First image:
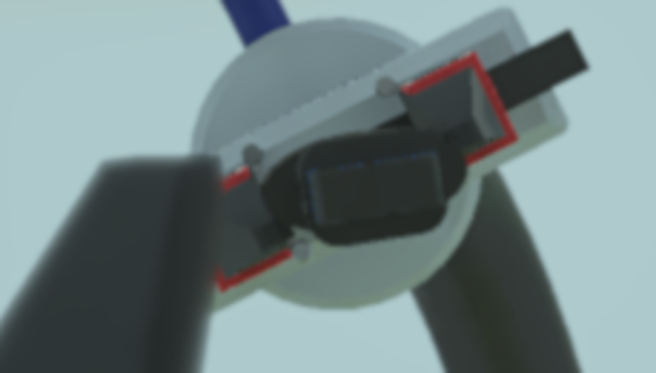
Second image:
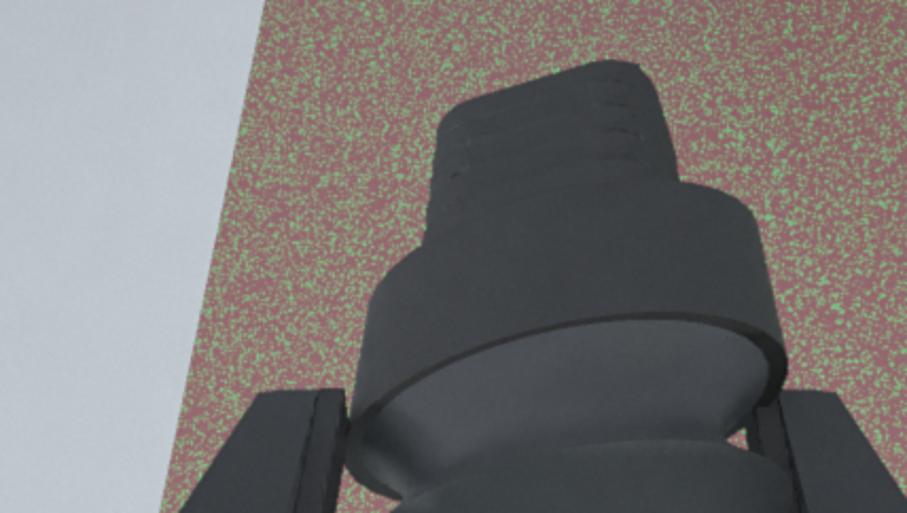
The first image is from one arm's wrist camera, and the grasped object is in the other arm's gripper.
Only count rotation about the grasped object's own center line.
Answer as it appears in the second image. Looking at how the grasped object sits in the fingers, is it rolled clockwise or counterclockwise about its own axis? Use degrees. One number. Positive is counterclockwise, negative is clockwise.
18

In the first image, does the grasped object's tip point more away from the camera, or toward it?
Toward

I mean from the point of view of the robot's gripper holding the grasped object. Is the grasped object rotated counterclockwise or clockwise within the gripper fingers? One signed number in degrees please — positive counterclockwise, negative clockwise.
18
